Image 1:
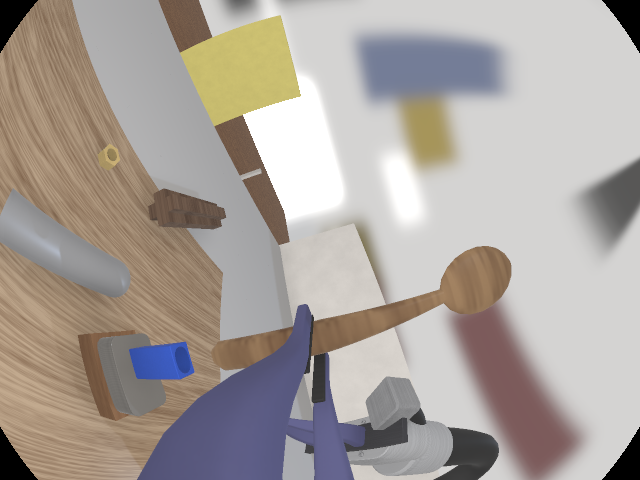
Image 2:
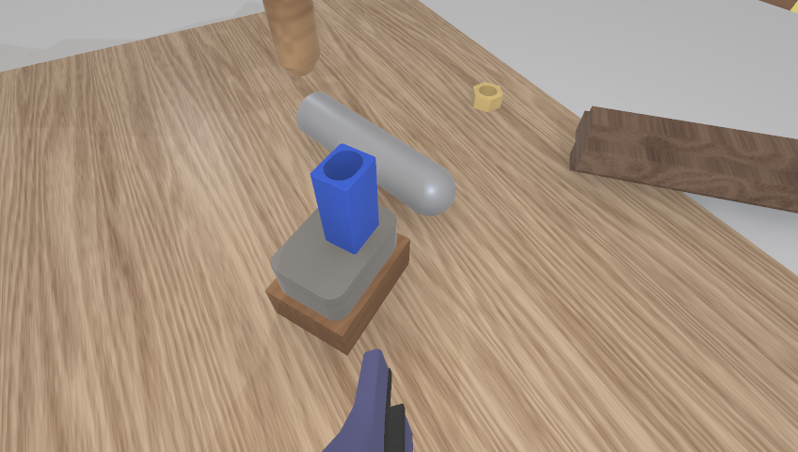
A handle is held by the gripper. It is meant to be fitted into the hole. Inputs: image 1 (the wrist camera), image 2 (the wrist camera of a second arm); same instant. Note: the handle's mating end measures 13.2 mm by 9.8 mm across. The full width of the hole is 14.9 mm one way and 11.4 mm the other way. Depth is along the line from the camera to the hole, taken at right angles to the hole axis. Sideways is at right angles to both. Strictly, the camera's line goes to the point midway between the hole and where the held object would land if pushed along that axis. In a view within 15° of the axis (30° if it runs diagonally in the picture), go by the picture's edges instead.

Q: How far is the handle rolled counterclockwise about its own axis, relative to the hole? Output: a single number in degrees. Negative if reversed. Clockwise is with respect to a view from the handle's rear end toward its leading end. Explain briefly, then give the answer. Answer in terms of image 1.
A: Across its leading end, its midline runs from [213, 348] to [218, 365]
Matched to the hole, that would run from [213, 348] to [218, 365]
So it's rolled about 0°
Answer: 0
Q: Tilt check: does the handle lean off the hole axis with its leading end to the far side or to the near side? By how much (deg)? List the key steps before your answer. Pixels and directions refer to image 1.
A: If it were straight, the handle would be seen about 57° from end-on
It's seen about 57° from end-on
Its rear end leans 57 - 57 = 0°
Answer: 0°
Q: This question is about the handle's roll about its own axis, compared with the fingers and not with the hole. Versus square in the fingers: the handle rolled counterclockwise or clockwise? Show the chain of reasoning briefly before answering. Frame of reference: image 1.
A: Across its leading end, its midline runs from [213, 348] to [218, 365]
Square in the fingers, that would run from [211, 349] to [219, 363]
So it's rolled about 26° clockwise
Answer: clockwise
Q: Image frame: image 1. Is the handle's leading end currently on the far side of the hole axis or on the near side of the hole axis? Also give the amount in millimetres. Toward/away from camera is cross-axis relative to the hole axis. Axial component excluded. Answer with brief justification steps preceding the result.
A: Image 1: leading end at [215, 356], hole at [182, 359]
Image 2: leading end at [301, 69], hole at [343, 165]
Let g be the gap along the axis, d the offset away from image 1's camera, and s the offset downward in image 1
s ≈ 0.0 mm
In image 1 it looks 14.7 mm out along the axis: 0.76 g + 0.65 d = 14.7
In image 2 it looks 28.3 mm out along the axis: 0.73 g - 0.52 d - 0.44 s = 28.3
Solving: g = 29.9 mm, d = -12.4 mm
Answer: near side, 12.4 mm
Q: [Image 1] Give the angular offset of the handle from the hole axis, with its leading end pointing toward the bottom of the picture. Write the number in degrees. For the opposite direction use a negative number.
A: 0
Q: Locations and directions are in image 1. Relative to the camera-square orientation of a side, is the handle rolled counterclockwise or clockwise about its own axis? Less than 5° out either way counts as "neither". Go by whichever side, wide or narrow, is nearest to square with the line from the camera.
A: counterclockwise
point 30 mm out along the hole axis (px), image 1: [229, 354]
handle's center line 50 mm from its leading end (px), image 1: [329, 334]
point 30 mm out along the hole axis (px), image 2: [332, 85]
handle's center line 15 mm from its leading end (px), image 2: [291, 15]
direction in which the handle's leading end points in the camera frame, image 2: [-0.01, 0.61, 0.79]
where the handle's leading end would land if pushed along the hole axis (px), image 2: [317, 149]
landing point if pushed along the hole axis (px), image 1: [167, 361]
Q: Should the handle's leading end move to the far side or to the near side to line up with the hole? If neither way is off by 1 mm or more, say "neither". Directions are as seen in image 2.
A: near side
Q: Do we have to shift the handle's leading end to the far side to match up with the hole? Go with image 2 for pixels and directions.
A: no
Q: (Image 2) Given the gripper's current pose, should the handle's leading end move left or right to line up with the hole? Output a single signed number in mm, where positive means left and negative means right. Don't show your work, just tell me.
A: -7.6
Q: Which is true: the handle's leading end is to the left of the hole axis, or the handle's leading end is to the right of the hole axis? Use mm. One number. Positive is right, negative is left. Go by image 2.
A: -7.6
